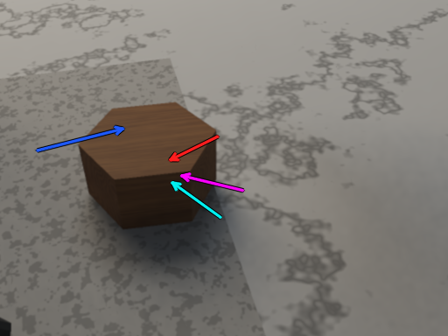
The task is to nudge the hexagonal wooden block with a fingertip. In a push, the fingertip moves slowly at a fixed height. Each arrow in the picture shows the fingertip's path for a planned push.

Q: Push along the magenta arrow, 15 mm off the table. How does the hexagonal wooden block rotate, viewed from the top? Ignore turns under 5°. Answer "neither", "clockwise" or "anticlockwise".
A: neither
